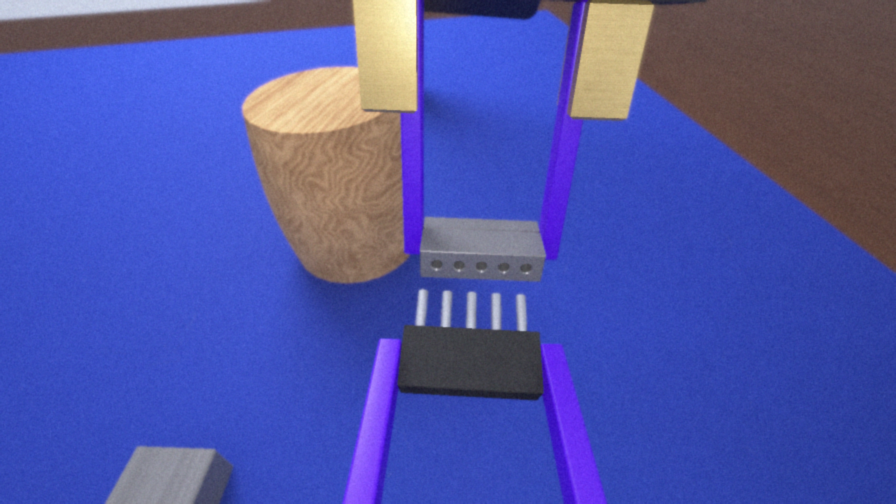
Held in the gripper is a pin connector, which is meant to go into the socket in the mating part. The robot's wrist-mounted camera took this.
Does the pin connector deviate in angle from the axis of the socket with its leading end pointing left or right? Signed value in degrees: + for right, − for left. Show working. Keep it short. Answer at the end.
Leading end at (471, 294)
30 mm back along its center line: (469, 387)
If it were straight, that would be at (473, 369)
The difference has a component of 4.9 px left
At about 3.57 px/mm, that's 4.9 / 3.57 = 1.4 mm
Its back end leans asin(1.4 / 30) = 3° that way, so its leading end points right
Answer: 3
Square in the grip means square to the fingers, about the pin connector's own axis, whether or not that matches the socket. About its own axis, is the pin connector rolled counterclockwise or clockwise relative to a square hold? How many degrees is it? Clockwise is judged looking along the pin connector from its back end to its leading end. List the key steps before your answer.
Across its leading end, its midline runs from (419, 291) to (525, 296)
Square in the fingers, that would run from (419, 291) to (525, 296)
So it's rolled about 0°
Answer: 0 deg
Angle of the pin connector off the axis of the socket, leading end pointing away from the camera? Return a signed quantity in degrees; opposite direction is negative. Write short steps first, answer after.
If it were straight, the pin connector would be seen about 42° from end-on
It's seen about 64° from end-on
Its back end leans 64 - 42 = 22° away from the camera, so its leading end points toward the camera
Answer: -22
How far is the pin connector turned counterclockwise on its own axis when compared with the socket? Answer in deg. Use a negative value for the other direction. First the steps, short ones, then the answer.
Across its leading end, its midline runs from (419, 291) to (525, 296)
Matched to the socket, that would run from (419, 291) to (525, 296)
So it's rolled about 0°
Answer: 0
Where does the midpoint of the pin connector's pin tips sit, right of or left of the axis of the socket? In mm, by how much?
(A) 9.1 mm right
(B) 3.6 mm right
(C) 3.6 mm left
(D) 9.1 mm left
C
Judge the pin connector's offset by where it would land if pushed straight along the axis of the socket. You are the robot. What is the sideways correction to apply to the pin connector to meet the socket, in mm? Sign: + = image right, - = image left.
+3.6 mm
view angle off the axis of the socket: 39 deg
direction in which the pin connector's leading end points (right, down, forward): [0.05, -0.85, 0.53]
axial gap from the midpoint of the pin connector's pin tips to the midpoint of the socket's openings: 14.4 mm
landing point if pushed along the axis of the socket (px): (471, 266)
